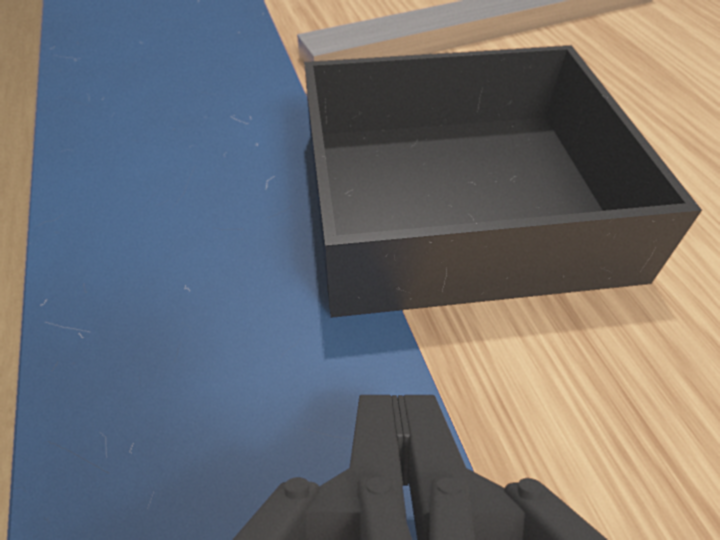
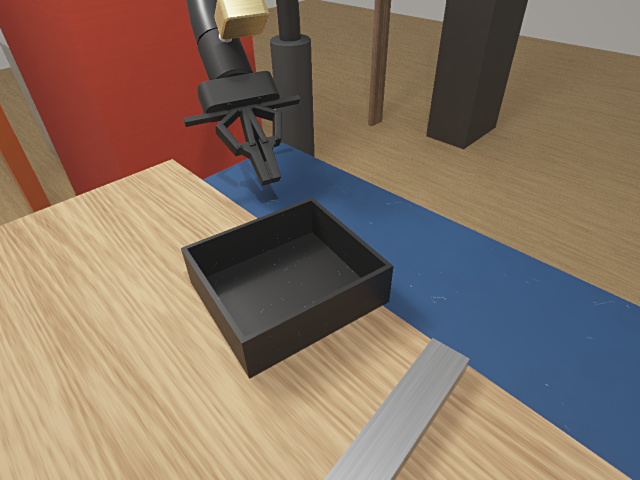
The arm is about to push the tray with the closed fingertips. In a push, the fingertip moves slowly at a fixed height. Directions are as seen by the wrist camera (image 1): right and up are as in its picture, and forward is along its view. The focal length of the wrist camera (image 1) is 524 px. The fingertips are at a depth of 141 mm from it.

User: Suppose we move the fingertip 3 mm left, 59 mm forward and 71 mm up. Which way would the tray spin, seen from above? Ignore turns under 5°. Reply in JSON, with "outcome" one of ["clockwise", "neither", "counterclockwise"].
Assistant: {"outcome": "clockwise"}
